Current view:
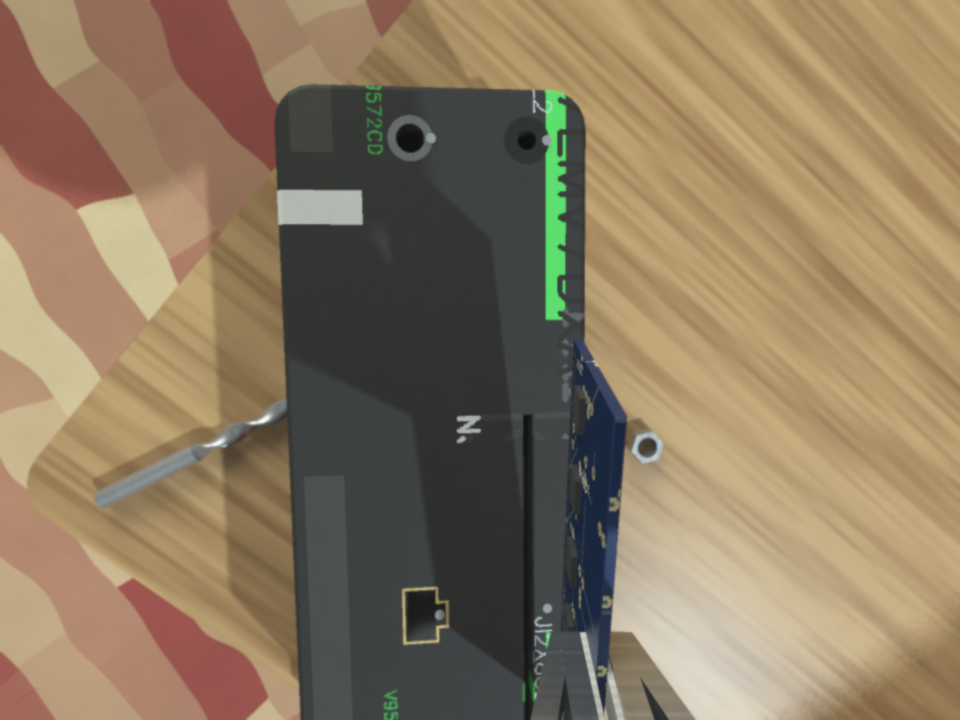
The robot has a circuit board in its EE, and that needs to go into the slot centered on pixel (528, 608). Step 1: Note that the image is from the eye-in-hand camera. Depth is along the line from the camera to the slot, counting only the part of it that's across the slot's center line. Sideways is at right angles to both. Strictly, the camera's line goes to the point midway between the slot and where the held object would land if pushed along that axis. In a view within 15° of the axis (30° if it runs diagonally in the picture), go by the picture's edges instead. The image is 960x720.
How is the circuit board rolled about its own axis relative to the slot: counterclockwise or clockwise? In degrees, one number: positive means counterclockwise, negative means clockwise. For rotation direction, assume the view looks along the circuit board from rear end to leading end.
0
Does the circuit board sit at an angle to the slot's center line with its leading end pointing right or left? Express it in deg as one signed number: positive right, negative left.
+10
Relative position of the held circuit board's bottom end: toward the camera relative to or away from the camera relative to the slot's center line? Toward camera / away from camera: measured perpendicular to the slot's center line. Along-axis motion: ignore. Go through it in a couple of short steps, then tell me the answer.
Leading end at (567, 555), slot at (528, 608)
Gap along the axis ≈ 15.3 mm
Pushed straight in, it lands at (551, 526)
Its miss has a component of 66.3 px toward the camera
Scale that way ≈ 4.24 px/mm
Offset = 66.3 / 4.24 = 15.6 mm
So: toward
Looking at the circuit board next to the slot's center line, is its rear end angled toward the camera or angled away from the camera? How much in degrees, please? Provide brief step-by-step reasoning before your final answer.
If it were straight, the circuit board would be seen about 27° from end-on
It's seen about 36° from end-on
Its rear end leans 36 - 27 = 9° away from the camera, so its leading end points toward the camera
So: away, 9 degrees
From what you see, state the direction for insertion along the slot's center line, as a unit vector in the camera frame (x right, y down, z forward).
[-0.10, -0.09, 0.99]
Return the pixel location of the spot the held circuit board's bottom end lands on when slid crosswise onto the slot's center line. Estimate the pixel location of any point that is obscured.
(541, 648)
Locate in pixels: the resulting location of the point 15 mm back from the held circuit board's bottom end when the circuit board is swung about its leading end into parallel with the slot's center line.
(588, 592)
